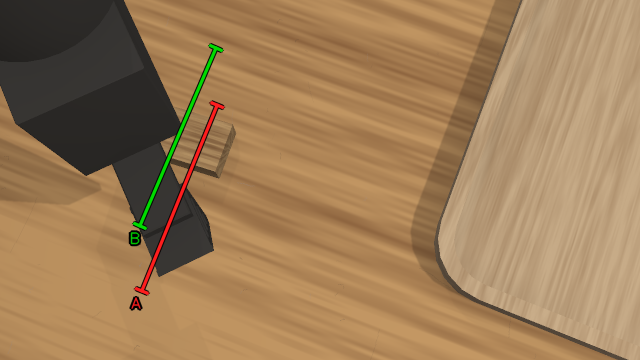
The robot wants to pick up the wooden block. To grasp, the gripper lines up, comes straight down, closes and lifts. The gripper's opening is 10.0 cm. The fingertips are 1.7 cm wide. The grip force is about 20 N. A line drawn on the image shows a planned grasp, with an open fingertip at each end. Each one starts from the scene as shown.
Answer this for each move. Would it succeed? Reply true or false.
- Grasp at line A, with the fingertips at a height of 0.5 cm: true
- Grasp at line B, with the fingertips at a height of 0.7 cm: true
